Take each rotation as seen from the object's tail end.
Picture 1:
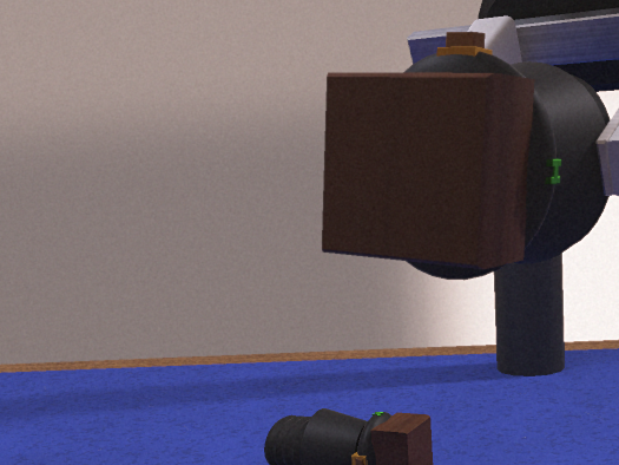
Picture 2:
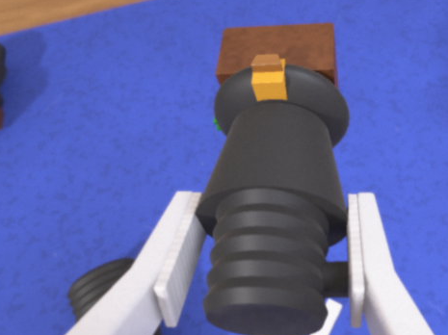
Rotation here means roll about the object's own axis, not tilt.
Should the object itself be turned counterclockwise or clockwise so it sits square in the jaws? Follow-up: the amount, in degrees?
clockwise, 5°
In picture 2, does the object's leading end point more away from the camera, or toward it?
away
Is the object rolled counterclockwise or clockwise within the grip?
counterclockwise
